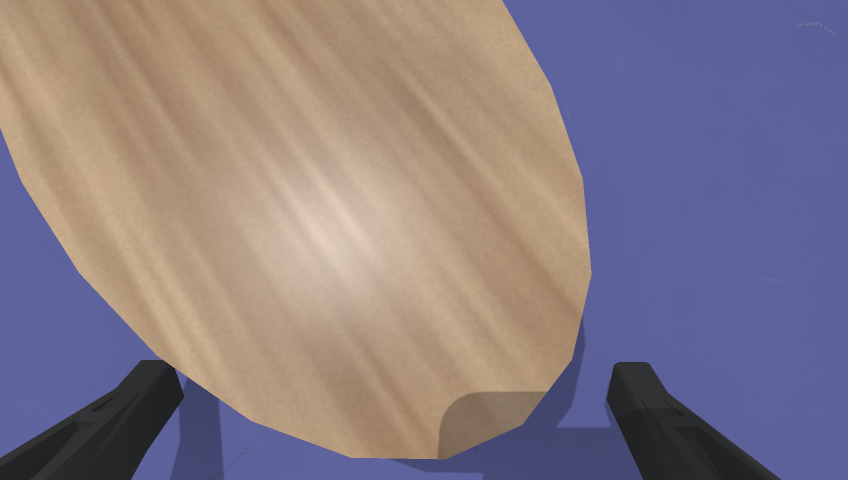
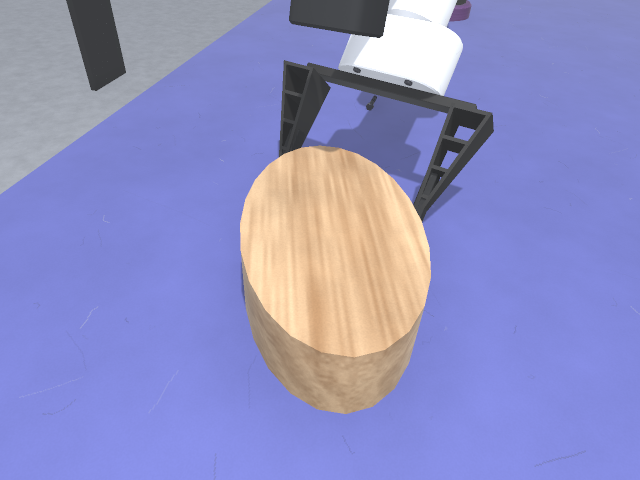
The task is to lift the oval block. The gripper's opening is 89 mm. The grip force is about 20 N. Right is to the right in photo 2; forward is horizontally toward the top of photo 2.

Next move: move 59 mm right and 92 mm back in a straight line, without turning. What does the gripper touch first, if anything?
The oval block
